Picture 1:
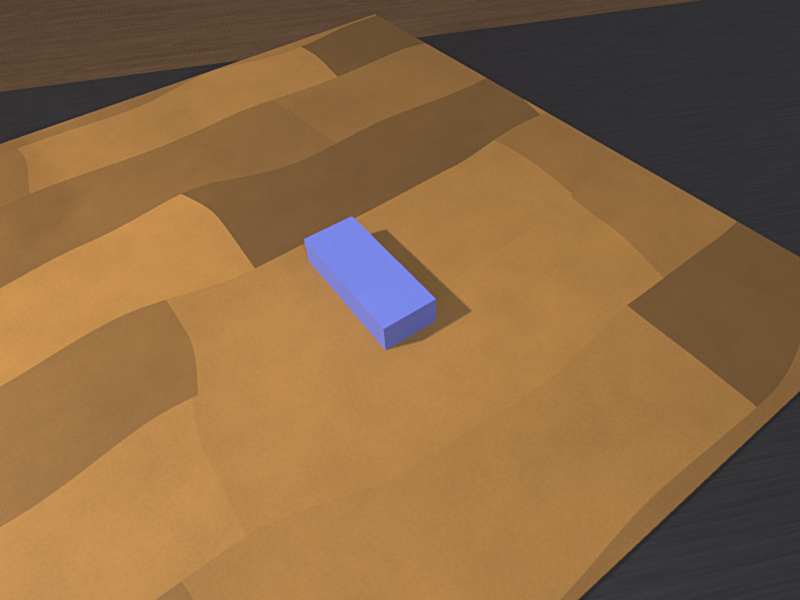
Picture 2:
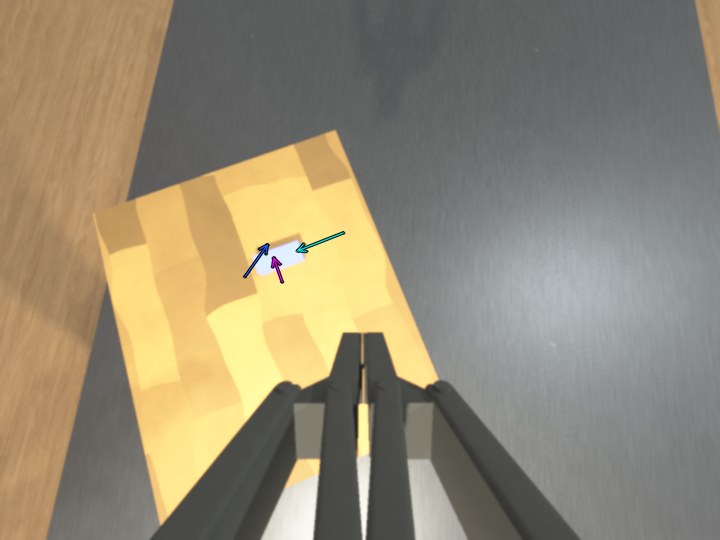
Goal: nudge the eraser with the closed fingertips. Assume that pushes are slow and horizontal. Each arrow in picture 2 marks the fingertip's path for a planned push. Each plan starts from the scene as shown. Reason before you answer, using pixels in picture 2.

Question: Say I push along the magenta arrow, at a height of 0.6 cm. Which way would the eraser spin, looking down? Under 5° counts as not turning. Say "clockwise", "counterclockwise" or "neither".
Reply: Center of mass: (279, 258)
Path: (282, 282) to (273, 258)
Looking along the push, its line passes 0.5 cm left of the center of mass.
Pushing on the left turns it clockwise.
Answer: clockwise

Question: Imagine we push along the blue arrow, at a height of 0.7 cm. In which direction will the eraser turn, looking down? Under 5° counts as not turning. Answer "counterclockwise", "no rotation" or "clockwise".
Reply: Center of mass: (279, 258)
Path: (244, 276) to (267, 245)
Looking along the push, its line passes 1.9 cm left of the center of mass.
Pushing on the left turns it clockwise.
Answer: clockwise
